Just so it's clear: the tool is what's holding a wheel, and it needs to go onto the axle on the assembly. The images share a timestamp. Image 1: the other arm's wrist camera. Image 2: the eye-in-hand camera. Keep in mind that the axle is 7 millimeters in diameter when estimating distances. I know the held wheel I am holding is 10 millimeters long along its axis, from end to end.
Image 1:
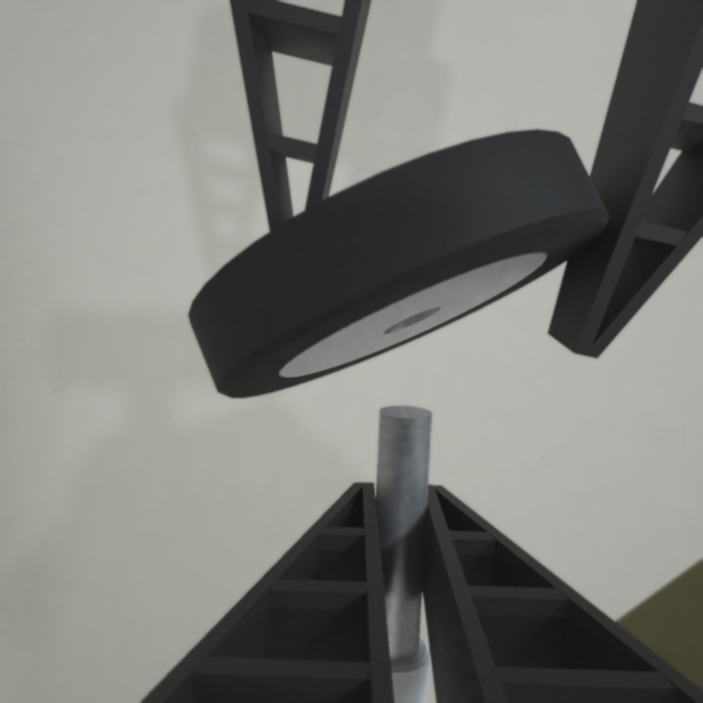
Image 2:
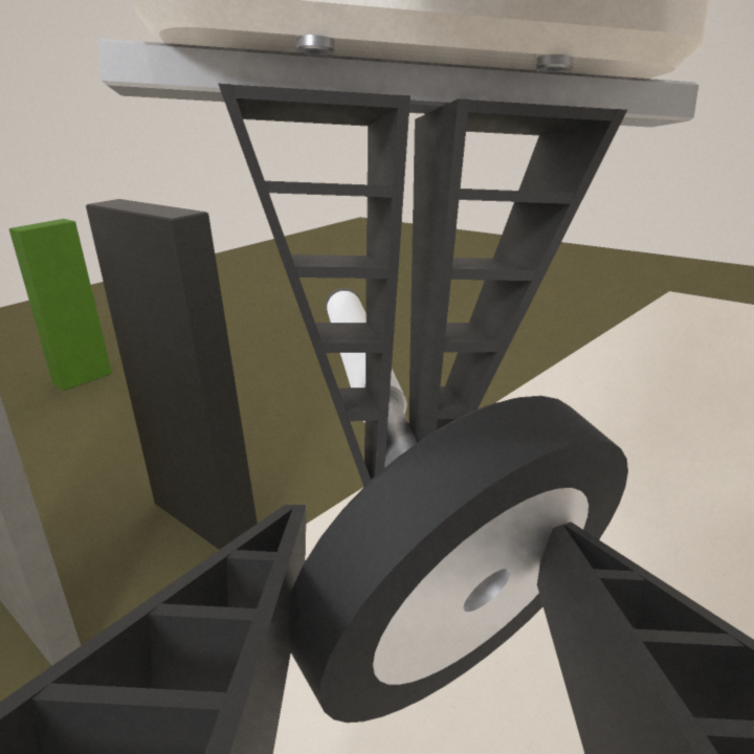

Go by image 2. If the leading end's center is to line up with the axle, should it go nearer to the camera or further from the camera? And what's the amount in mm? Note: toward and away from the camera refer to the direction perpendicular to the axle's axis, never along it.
3 mm further
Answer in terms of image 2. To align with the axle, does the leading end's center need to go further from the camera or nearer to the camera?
further
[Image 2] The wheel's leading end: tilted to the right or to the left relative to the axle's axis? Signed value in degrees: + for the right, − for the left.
-17
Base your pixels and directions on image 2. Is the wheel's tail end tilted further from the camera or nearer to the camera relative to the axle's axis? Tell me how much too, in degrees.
24° further
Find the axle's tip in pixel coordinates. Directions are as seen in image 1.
(405, 411)
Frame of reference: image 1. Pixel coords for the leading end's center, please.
(412, 320)
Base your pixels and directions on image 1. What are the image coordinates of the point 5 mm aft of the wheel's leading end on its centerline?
(395, 284)
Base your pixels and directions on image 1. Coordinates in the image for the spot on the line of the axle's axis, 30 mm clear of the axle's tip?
(417, 179)
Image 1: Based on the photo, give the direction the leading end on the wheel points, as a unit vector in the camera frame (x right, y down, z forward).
[0.39, 0.91, -0.12]
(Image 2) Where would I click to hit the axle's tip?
(420, 503)
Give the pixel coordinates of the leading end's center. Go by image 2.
(442, 537)
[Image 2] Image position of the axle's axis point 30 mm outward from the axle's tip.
(477, 651)
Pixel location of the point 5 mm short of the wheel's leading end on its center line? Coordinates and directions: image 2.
(464, 563)
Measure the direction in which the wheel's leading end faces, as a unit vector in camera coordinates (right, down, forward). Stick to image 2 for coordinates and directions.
[-0.55, -0.58, 0.61]
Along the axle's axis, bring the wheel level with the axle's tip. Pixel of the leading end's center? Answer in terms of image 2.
(422, 487)
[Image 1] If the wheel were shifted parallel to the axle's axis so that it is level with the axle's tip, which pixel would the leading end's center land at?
(407, 417)
